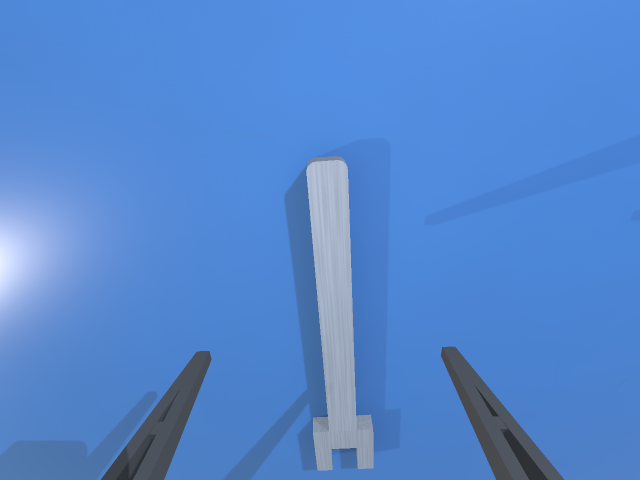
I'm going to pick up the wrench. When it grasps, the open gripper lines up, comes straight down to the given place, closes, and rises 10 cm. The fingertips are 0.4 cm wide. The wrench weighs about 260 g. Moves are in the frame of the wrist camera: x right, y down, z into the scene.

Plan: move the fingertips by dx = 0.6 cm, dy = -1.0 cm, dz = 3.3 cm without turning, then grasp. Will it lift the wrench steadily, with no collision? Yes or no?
No
